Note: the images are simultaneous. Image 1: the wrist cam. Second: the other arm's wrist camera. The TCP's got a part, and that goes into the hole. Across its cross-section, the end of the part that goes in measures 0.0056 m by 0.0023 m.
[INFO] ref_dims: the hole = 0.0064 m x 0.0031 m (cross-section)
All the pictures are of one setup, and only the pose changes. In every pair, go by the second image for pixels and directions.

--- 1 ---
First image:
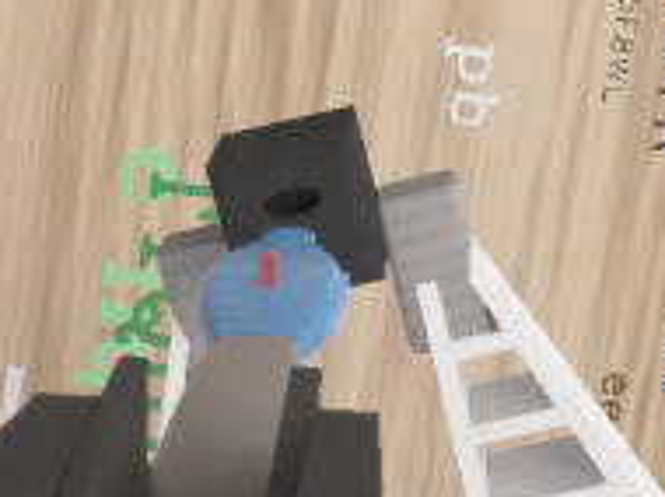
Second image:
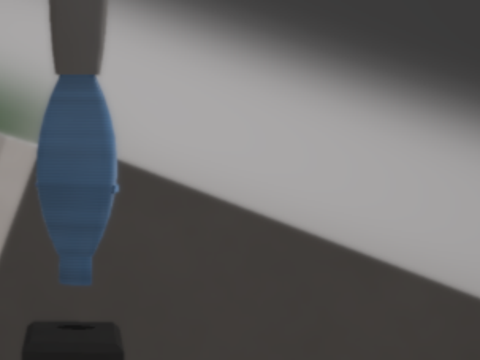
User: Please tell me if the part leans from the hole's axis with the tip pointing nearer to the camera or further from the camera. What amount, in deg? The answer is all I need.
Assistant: 0°
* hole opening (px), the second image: (75, 327)
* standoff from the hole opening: 7.6 mm

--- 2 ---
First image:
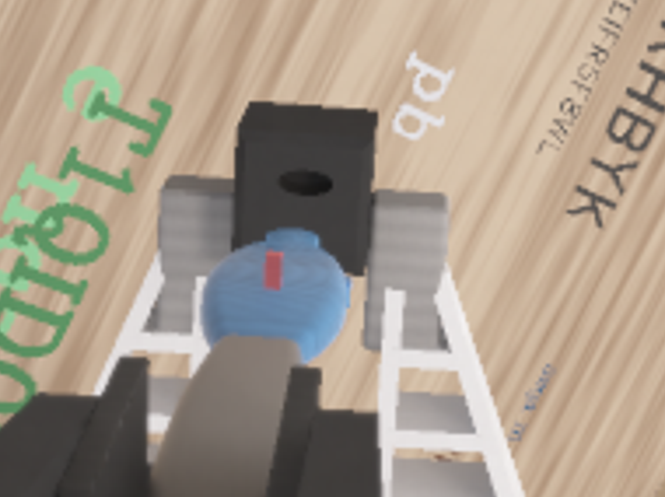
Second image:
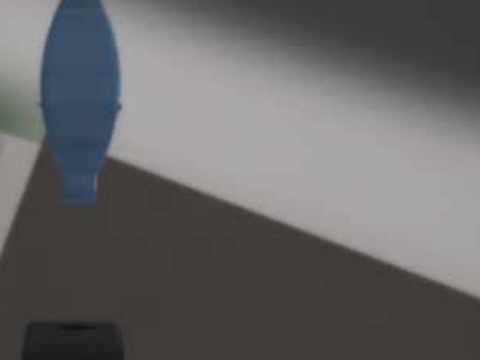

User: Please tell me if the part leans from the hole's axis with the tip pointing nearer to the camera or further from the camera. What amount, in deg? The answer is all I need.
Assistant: 0°
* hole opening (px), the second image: (75, 327)
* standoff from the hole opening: 20.7 mm

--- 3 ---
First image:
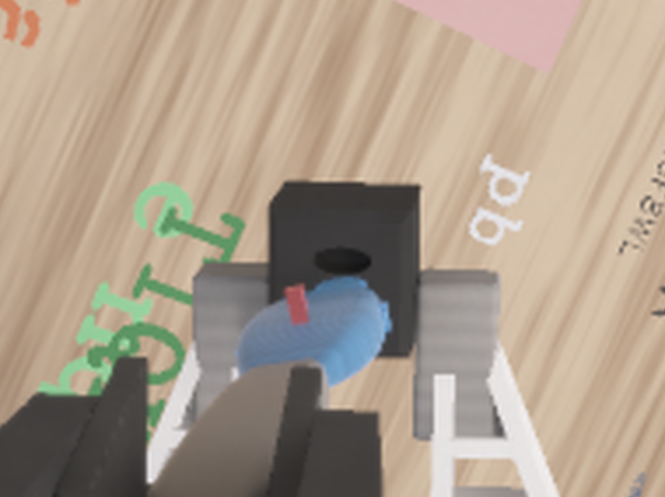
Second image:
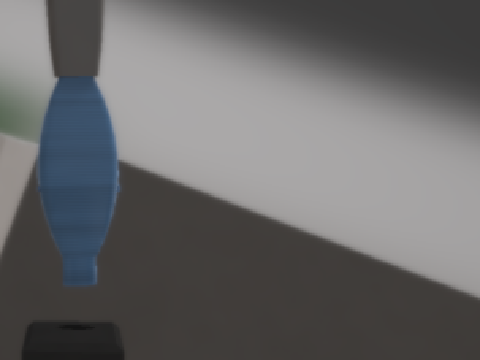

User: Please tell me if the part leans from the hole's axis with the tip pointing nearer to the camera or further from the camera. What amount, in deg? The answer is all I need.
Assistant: nearer, 1°
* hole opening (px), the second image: (75, 327)
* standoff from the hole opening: 7.3 mm

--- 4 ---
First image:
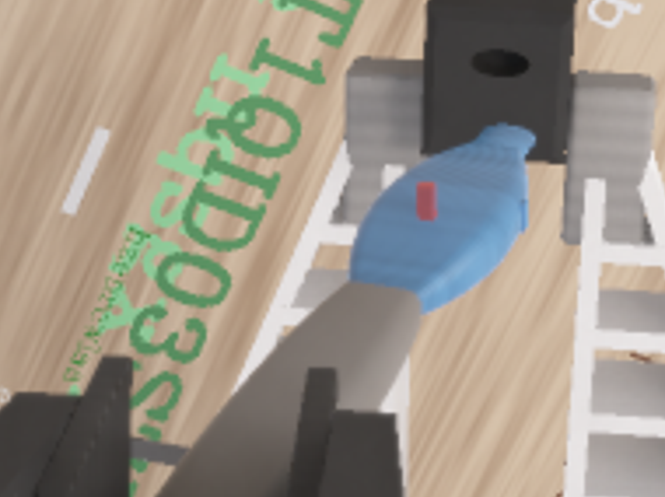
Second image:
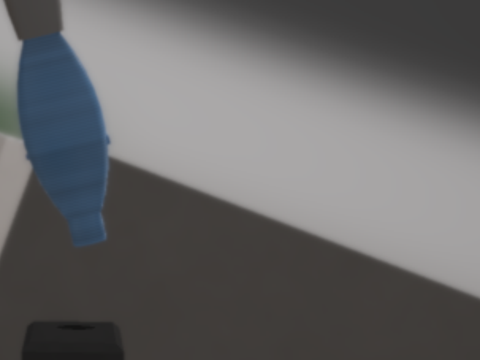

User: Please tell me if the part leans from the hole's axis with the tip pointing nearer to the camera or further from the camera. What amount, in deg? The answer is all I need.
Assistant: further, 9°
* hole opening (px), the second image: (75, 327)
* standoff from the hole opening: 14.7 mm
